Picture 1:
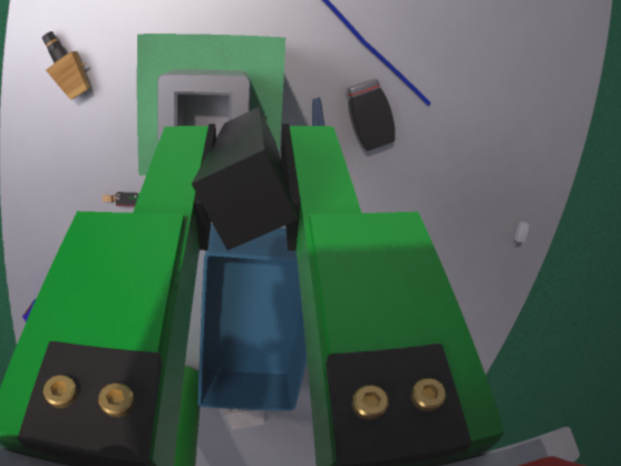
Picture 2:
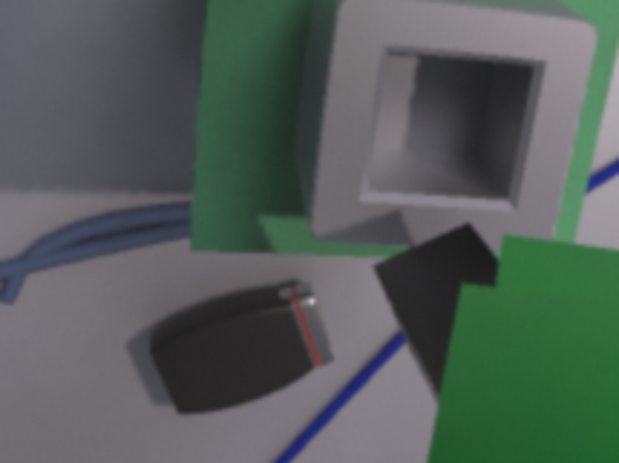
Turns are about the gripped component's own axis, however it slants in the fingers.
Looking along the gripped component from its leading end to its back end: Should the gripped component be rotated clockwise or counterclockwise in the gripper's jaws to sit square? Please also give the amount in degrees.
26 degrees counterclockwise

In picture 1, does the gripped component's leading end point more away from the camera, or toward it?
away
